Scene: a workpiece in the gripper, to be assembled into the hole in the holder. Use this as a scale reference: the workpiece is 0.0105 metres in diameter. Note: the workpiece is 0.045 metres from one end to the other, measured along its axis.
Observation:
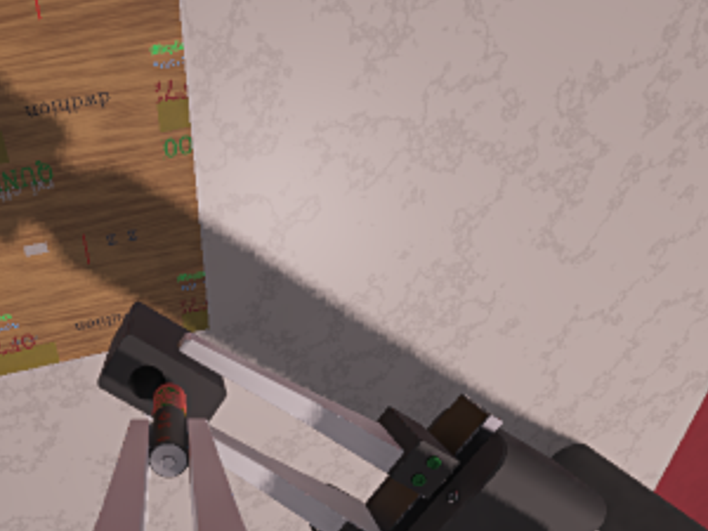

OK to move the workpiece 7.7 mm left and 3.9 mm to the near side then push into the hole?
Yes. It's already straight, so go ahead.
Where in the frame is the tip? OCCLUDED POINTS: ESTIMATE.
[169, 398]
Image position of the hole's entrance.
[147, 382]
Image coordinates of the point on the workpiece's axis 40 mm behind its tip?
[168, 453]
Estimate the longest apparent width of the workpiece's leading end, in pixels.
30 px
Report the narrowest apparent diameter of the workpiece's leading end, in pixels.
28 px
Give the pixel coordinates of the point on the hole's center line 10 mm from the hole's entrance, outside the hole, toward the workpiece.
[146, 393]
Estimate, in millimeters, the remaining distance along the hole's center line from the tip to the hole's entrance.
2.8 mm
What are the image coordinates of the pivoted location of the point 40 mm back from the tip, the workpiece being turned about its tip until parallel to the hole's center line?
[169, 453]
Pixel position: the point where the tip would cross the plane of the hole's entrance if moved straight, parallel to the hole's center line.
[169, 395]
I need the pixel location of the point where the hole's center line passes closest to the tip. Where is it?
[147, 385]
